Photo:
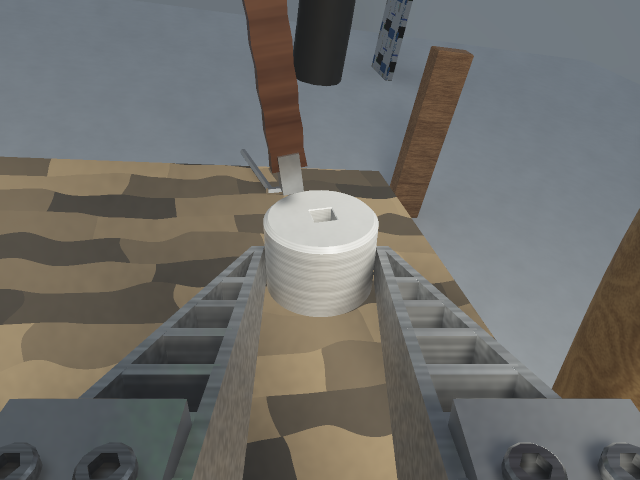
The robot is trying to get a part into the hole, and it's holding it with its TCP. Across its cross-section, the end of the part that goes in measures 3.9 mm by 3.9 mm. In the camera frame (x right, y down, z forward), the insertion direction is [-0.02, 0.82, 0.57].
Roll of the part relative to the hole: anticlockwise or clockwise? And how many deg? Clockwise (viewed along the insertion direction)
1 degree anticlockwise

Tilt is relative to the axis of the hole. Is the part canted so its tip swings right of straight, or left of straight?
Right

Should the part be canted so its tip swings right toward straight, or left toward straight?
Left

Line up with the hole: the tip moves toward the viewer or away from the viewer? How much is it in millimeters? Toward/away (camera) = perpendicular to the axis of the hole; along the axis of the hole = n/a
2.2 mm toward

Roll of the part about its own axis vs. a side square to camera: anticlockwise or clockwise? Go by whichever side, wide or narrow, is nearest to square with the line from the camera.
Anticlockwise

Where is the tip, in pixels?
(291, 189)

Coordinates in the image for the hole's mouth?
(323, 214)

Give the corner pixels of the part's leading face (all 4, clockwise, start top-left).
(279, 187), (299, 182), (303, 191), (283, 196)

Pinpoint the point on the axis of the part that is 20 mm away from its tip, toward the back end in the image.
(276, 84)

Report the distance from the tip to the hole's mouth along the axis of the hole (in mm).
4.3

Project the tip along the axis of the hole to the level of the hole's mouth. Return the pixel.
(291, 208)

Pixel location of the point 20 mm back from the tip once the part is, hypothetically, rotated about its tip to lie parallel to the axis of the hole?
(289, 84)

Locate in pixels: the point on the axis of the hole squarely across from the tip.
(323, 195)
